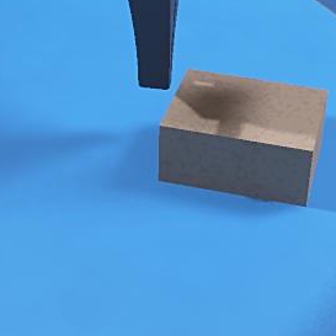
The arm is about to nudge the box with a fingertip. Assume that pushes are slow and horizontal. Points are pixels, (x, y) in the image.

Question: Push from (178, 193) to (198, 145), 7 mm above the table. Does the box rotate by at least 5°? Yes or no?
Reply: Yes
